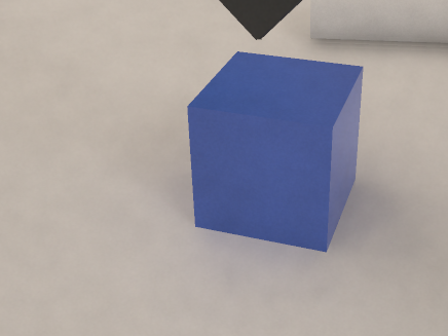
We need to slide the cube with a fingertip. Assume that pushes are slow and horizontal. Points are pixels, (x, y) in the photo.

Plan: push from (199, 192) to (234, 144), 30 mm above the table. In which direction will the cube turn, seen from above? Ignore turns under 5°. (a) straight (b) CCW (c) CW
c
